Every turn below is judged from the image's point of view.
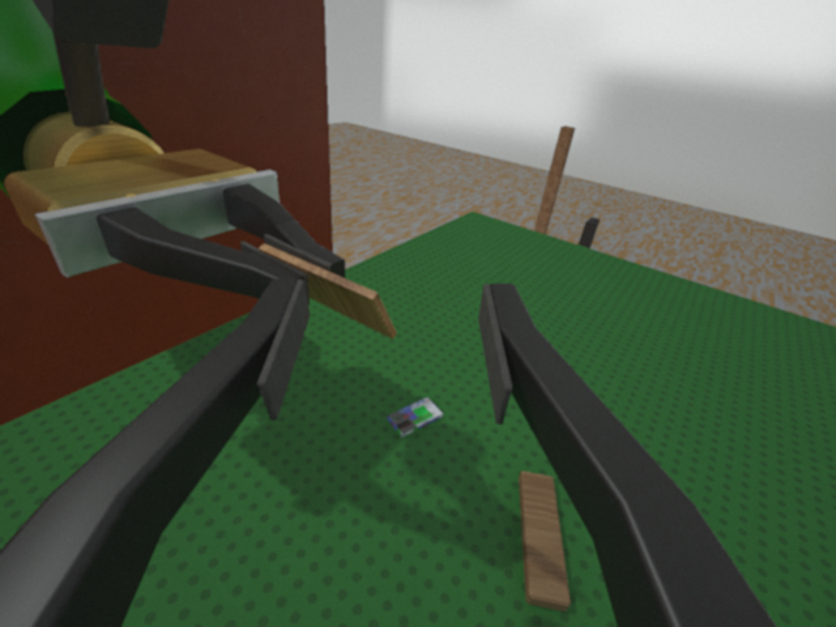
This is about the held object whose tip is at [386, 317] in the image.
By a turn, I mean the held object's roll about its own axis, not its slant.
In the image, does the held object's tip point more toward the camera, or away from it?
toward

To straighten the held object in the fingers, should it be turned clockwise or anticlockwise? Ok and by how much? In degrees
27° clockwise

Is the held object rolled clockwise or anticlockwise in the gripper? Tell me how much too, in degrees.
27° anticlockwise
